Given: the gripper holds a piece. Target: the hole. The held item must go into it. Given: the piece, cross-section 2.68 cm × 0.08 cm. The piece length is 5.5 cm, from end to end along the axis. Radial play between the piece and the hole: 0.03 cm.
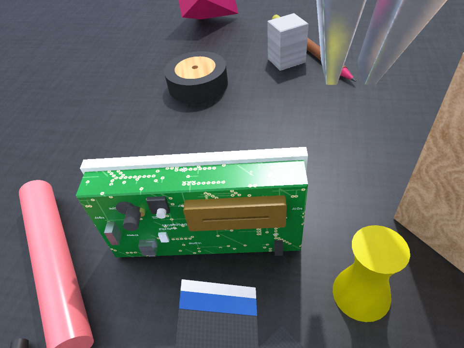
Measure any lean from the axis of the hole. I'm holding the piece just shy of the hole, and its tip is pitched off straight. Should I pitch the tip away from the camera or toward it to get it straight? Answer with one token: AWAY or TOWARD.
AWAY
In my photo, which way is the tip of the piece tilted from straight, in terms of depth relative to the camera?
Toward the camera
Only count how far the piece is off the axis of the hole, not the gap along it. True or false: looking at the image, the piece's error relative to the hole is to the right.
False
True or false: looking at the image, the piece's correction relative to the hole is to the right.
True
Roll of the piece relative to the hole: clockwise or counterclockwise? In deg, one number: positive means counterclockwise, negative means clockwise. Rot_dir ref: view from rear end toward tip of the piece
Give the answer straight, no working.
-20.8
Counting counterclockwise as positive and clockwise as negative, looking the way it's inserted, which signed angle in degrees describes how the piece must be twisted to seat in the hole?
20.8°
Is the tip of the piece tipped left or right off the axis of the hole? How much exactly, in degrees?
Left, 0.8°
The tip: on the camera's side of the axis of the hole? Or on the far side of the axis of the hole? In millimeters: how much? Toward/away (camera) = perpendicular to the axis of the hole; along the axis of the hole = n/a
Camera's side, 3.5 mm
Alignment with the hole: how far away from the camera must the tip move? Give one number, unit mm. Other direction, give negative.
3.5
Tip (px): (219, 283)
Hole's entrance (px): (235, 218)
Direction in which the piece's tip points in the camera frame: [-0.01, -0.76, 0.65]
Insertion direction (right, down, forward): [0.01, -0.74, 0.67]
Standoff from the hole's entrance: 30.4 mm
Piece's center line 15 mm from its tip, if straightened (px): (217, 327)
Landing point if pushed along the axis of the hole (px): (221, 213)
